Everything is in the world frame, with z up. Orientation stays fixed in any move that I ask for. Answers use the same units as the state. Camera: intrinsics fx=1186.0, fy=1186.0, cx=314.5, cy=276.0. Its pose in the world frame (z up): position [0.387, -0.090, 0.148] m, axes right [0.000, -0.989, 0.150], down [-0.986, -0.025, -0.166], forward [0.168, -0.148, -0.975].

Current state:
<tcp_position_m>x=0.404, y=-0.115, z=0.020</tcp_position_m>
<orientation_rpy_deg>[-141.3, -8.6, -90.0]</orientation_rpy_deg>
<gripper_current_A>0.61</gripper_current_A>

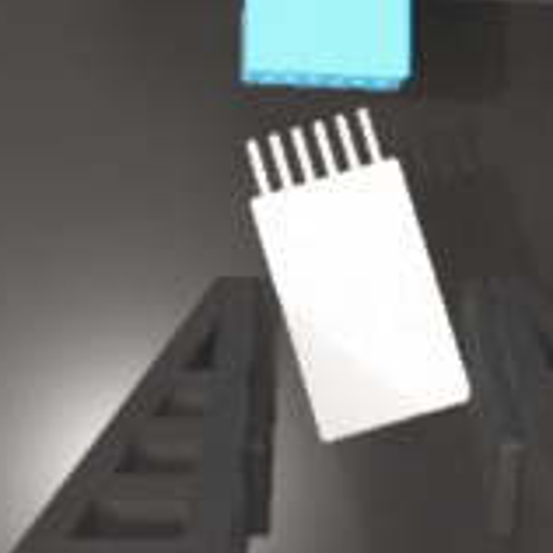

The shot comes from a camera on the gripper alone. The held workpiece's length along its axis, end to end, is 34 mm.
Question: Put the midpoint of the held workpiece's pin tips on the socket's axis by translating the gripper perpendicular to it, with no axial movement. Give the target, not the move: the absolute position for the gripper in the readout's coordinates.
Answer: x=0.404, y=-0.117, z=0.020
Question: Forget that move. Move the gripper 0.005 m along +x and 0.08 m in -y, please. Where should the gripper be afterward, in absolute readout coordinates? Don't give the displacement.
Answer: x=0.409, y=-0.195, z=0.020
